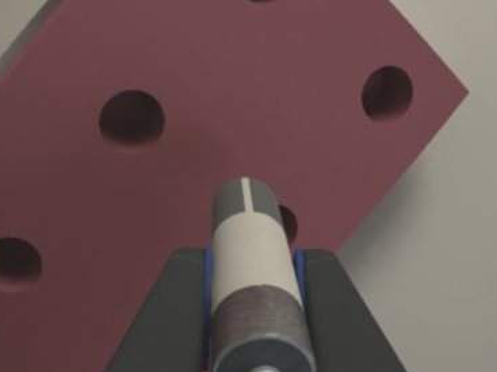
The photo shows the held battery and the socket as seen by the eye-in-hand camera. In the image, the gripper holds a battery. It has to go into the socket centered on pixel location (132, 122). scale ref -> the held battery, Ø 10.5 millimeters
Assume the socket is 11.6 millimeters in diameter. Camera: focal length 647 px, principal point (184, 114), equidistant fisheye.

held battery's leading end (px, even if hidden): (244, 207)
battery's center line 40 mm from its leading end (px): (261, 355)
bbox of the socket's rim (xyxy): [99, 89, 164, 154]
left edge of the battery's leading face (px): (213, 207)
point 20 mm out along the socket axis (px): (148, 156)
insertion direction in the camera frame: [-0.20, -0.24, 0.95]
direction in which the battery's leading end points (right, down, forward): [0.04, -0.25, 0.97]
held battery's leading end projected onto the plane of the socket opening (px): (218, 174)
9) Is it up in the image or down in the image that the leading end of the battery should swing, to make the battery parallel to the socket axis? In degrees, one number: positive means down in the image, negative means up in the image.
0
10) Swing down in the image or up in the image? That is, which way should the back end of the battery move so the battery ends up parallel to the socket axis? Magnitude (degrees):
0 degrees
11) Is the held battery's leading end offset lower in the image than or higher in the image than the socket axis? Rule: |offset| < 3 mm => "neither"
lower
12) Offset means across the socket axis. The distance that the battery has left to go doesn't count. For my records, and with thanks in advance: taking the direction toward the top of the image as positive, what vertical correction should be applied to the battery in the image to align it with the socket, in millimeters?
+10.6 mm
